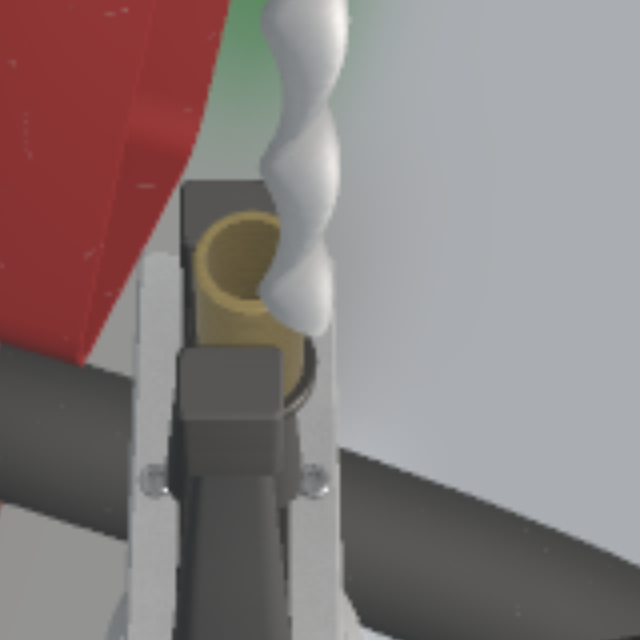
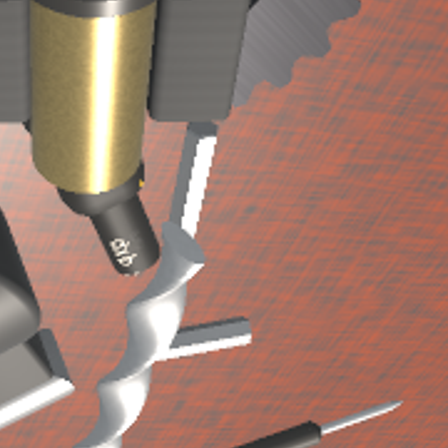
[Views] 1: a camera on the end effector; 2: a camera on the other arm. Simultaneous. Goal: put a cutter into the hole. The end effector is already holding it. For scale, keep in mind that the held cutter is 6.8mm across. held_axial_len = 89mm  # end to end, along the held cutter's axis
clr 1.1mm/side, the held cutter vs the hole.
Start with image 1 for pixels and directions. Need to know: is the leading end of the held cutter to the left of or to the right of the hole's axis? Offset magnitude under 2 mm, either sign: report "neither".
right
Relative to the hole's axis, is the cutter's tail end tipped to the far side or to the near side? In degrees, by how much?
9.6° to the far side
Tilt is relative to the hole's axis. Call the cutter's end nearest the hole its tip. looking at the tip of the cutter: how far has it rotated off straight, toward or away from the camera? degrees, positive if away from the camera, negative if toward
-9.6°
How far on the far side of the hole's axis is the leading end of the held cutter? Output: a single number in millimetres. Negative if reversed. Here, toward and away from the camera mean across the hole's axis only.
-10.6
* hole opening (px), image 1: (251, 259)
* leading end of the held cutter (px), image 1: (294, 314)
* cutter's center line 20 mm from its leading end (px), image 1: (299, 171)
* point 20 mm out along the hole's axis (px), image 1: (252, 153)
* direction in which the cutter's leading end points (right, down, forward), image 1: [0.02, 0.67, 0.75]
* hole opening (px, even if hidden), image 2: (86, 154)
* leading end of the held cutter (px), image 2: (182, 242)
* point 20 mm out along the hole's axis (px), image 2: (81, 274)
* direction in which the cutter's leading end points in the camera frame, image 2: [0.14, -0.53, -0.84]
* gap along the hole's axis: 9.7 mm
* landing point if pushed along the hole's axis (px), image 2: (192, 181)
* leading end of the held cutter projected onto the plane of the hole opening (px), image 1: (292, 359)
